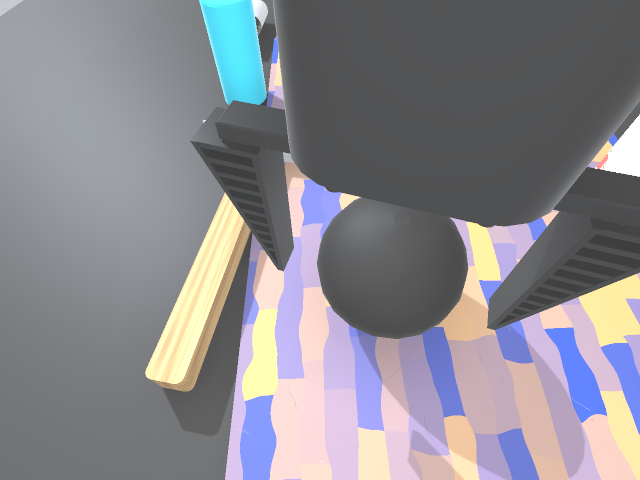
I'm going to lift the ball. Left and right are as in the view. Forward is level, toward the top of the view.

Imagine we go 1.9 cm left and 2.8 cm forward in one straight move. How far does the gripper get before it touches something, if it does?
About 2.0 cm
